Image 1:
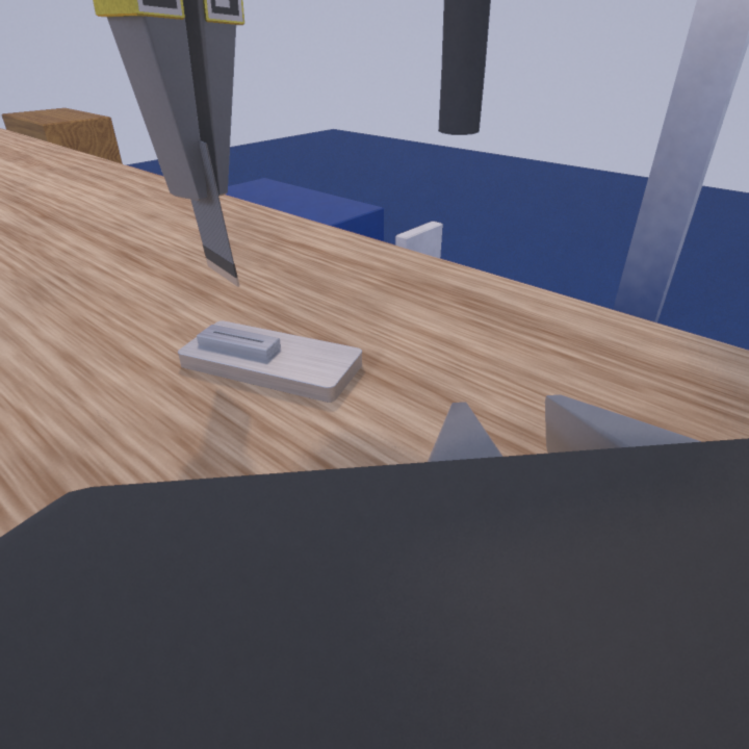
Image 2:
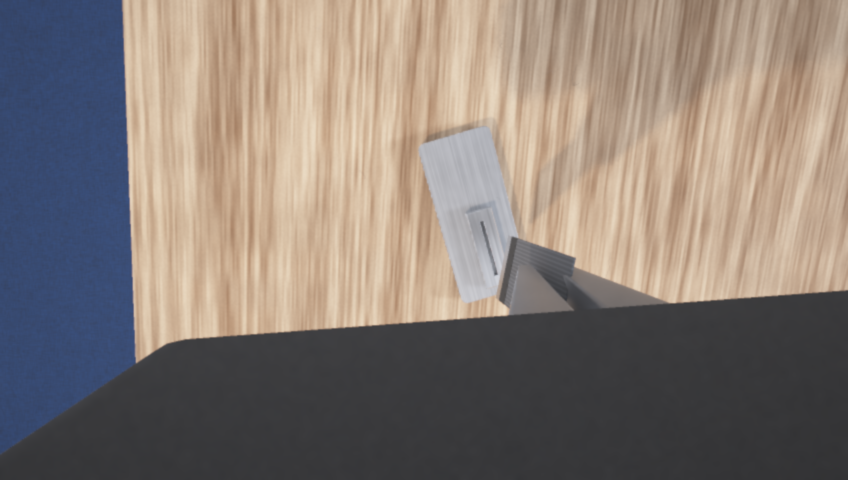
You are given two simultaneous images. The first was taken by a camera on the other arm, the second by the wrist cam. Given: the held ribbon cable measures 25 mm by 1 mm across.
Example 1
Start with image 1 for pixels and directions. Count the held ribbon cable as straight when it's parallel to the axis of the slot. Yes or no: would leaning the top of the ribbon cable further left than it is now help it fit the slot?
no

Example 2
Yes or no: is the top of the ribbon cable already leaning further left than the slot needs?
yes

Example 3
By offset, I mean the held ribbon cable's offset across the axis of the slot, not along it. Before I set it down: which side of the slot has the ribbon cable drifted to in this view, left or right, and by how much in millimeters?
Left, 2 millimeters

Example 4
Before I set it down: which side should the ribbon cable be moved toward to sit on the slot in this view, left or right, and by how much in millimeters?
Right, 2 millimeters

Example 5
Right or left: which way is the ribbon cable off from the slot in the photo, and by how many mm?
Left, 2 mm

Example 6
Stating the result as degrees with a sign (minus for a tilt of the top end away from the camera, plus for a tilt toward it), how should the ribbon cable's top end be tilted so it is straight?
-5°

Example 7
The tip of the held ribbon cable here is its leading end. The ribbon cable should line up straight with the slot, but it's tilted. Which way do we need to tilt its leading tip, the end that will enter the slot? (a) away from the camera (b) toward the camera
b

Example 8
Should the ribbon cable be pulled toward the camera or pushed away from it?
pulled

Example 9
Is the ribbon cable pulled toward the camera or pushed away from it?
pushed

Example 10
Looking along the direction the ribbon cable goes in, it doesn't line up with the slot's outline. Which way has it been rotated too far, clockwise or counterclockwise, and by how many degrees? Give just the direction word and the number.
clockwise 27

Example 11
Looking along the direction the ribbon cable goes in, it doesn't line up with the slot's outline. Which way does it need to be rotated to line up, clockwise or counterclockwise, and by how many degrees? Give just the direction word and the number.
counterclockwise 27

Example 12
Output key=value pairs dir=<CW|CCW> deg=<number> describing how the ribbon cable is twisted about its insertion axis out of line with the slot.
dir=CW deg=27

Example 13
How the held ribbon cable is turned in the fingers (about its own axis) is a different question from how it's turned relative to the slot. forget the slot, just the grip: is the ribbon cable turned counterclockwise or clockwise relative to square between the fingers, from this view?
clockwise

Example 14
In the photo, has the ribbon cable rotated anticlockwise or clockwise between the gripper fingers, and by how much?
It has rotated 15° clockwise between the fingers.

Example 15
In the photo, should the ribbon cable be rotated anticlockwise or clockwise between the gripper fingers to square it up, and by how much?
It should be rotated 15° anticlockwise between the fingers.
